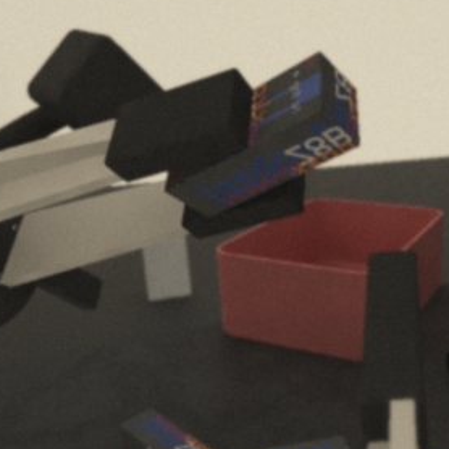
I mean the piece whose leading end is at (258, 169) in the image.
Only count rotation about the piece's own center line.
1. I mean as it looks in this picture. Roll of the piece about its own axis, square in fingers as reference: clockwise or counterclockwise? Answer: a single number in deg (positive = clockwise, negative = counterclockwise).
-12.8
